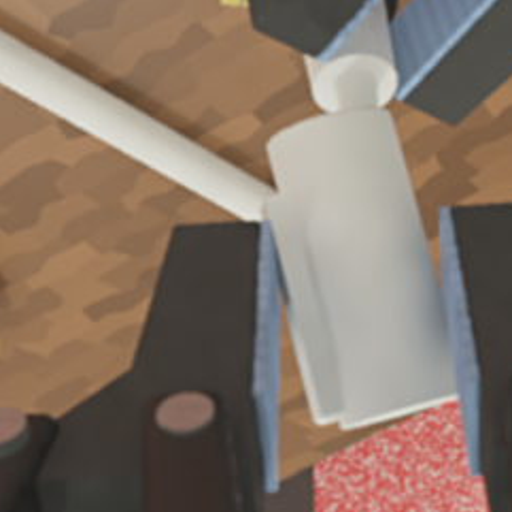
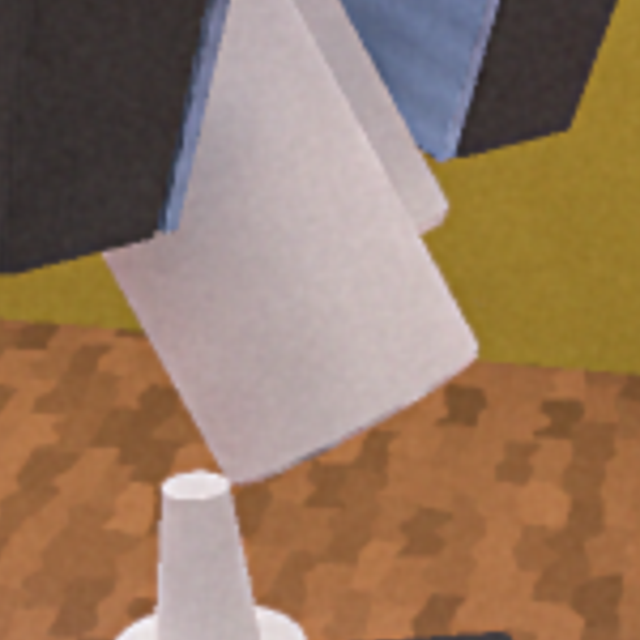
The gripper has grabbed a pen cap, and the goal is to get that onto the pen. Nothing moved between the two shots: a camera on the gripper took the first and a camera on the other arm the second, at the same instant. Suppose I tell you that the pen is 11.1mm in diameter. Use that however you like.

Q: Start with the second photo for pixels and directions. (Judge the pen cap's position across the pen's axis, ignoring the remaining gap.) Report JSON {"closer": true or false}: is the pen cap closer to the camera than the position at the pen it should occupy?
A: {"closer": true}
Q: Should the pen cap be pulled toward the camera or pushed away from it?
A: pushed
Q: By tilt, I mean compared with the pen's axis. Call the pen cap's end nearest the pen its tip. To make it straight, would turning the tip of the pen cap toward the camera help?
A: No
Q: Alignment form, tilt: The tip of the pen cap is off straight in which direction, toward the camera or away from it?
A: The tip is off straight by 17° toward the camera.
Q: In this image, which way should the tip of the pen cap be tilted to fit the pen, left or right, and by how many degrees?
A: Left, 25 degrees
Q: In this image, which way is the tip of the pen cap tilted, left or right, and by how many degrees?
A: Right, 25 degrees
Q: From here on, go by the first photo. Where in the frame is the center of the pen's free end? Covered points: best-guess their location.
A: (365, 141)
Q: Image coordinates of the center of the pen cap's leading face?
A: (328, 129)
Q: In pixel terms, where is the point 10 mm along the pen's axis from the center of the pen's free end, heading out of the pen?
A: (378, 208)
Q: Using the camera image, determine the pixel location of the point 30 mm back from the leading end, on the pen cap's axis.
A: (403, 401)
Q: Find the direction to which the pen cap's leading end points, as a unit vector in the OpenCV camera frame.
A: [-0.26, -0.94, 0.21]
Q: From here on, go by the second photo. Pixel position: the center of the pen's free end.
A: (195, 485)
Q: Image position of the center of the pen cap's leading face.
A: (355, 419)
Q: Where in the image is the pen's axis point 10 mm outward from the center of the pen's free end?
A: (181, 298)
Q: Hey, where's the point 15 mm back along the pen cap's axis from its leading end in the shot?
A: (206, 146)
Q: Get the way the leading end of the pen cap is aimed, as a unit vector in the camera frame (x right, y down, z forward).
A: [0.48, 0.87, 0.12]
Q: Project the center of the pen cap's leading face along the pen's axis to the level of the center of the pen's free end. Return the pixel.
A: (359, 493)
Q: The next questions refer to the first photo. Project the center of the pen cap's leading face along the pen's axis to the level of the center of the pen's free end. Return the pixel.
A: (323, 102)
